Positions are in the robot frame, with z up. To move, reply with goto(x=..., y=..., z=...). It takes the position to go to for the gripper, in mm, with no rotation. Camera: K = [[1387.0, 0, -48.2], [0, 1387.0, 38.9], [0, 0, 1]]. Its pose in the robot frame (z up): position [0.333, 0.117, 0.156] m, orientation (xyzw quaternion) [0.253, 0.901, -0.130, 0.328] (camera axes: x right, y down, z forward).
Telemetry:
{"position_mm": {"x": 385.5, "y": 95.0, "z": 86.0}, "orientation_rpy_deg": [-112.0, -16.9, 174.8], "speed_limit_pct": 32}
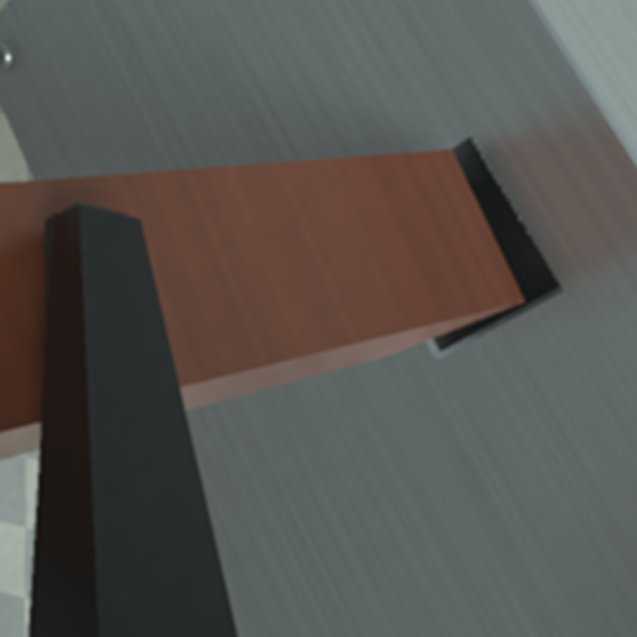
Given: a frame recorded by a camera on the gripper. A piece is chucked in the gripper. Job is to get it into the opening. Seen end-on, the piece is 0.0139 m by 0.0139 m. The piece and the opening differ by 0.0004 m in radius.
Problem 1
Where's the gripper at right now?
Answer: {"x": 385.5, "y": 95.0, "z": 86.0}
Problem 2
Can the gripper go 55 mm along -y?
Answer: goto(x=385.5, y=40.0, z=86.0)
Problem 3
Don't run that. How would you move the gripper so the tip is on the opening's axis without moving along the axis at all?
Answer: goto(x=385.5, y=95.2, z=86.0)
